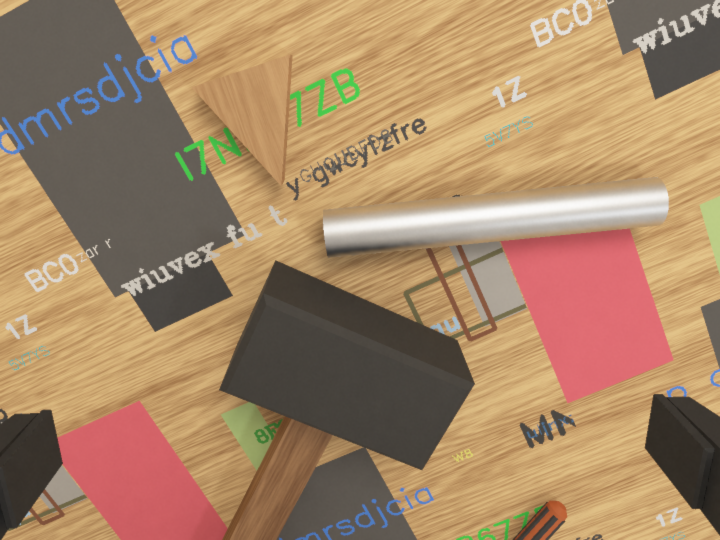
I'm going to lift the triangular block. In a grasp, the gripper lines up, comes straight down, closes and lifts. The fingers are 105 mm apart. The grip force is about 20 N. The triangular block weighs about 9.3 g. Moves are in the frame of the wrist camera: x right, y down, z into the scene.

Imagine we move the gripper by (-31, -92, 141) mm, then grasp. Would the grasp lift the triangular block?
No

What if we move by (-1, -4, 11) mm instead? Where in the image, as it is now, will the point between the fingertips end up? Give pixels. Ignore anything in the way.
(352, 395)

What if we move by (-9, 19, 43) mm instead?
(321, 457)
